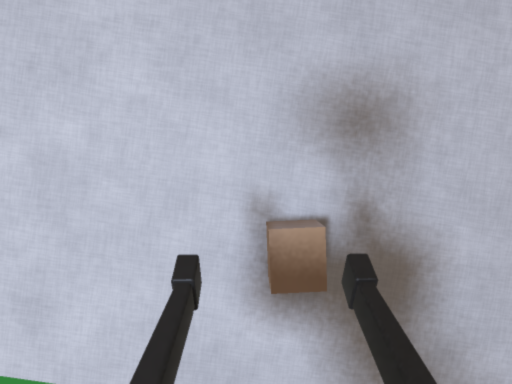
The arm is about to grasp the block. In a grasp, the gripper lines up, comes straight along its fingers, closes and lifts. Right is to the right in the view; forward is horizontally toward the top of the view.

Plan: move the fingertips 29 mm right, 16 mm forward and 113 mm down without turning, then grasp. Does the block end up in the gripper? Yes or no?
No
